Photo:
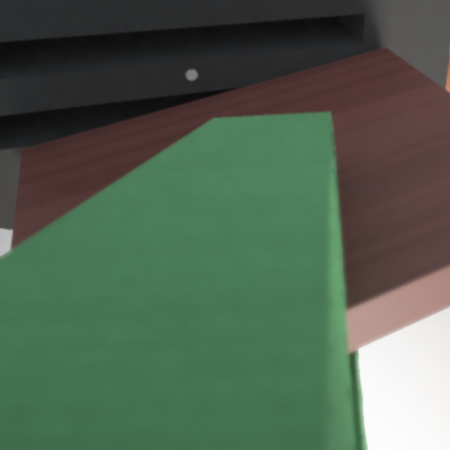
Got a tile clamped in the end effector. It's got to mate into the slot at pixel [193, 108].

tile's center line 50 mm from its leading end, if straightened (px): (308, 279)

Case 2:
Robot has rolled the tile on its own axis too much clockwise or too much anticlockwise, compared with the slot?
anticlockwise

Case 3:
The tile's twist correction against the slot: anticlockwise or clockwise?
The twist correction is clockwise.
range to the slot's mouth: 13.1 cm
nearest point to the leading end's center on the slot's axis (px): (195, 114)
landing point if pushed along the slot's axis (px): (223, 101)

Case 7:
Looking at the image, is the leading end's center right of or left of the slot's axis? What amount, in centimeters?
right, 0.54 cm

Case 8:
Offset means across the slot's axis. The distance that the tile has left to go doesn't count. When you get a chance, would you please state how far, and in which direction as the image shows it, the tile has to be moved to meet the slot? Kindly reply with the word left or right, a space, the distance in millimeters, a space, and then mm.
left 5.4 mm

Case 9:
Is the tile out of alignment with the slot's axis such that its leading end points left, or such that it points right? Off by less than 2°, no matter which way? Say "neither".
neither

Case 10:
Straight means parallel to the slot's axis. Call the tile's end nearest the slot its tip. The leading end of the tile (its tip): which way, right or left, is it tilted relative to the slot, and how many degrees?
Left, 2°
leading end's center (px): (225, 107)
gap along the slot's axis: 0.24 cm

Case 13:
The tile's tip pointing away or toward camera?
away
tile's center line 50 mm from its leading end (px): (310, 255)
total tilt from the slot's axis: 4°
